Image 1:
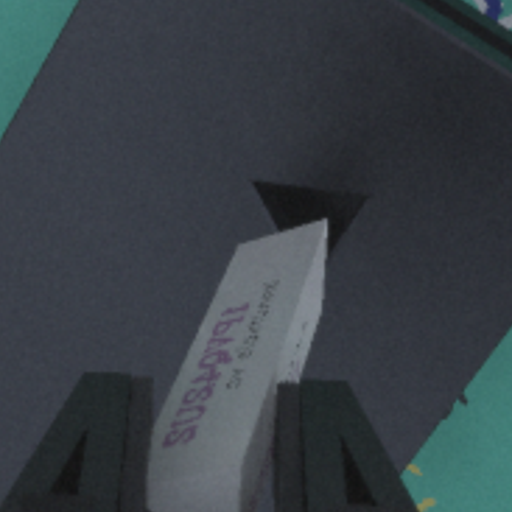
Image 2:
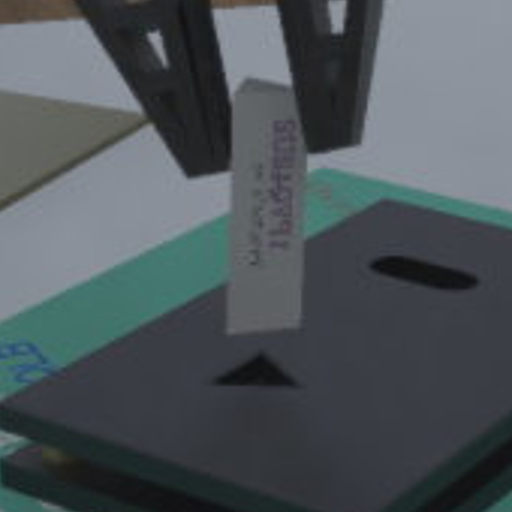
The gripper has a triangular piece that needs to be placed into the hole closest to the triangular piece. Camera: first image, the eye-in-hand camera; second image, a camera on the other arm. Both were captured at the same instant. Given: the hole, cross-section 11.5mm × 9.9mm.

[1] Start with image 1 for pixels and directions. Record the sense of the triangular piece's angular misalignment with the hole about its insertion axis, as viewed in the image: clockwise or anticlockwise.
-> anticlockwise

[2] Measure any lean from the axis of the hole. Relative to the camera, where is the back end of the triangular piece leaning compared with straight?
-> Away from the camera

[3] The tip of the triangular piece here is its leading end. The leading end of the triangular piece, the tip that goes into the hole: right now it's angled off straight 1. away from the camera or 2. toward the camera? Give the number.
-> 2
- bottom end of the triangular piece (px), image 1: (295, 257)
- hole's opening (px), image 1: (308, 223)
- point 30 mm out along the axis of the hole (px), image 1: (228, 433)
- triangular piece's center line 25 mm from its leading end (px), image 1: (215, 470)
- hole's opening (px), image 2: (256, 373)
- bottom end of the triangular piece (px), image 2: (255, 323)
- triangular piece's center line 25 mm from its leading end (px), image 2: (262, 117)
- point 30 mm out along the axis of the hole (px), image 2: (255, 134)
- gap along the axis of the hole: 6.6 mm
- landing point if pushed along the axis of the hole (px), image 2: (255, 373)
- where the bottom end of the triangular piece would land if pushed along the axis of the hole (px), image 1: (309, 221)
